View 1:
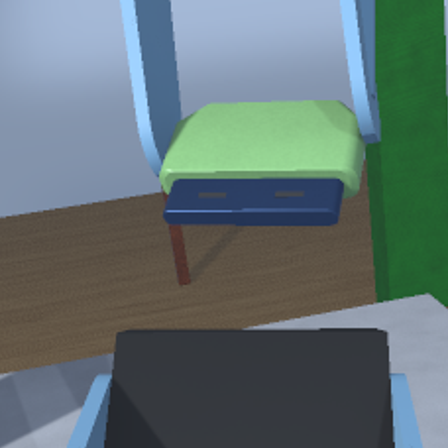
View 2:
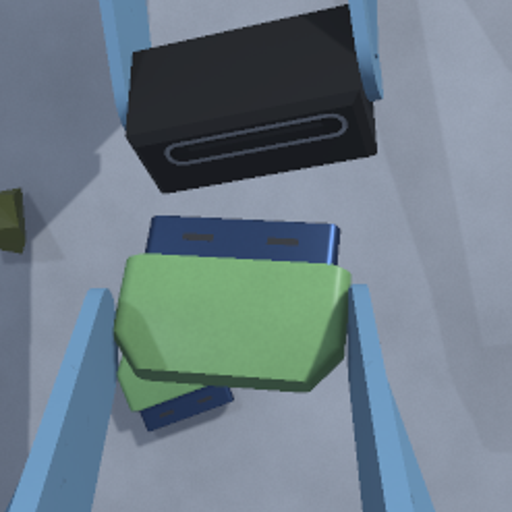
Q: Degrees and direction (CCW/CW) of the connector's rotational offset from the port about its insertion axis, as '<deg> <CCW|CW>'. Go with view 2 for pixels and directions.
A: 9 CW

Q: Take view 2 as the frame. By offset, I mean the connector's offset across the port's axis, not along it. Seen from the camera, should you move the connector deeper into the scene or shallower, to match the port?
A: Deeper

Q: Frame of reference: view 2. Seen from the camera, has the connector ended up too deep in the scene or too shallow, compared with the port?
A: Too shallow

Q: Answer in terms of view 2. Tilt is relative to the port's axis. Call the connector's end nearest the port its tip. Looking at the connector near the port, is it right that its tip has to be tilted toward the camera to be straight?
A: No

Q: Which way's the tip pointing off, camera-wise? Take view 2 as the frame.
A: Toward the camera.

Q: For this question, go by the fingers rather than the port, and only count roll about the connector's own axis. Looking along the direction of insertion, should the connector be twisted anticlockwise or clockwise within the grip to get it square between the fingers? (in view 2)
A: clockwise

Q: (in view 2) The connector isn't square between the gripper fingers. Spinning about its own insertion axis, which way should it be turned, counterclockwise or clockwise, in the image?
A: clockwise

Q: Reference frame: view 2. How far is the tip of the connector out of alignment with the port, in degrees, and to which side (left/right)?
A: 7 degrees, right

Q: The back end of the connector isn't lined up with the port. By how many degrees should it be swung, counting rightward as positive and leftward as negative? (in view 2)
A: +7°

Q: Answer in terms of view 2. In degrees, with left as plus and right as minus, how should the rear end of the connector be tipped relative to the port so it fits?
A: -7°

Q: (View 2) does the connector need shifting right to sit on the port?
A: yes

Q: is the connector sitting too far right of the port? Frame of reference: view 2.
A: no
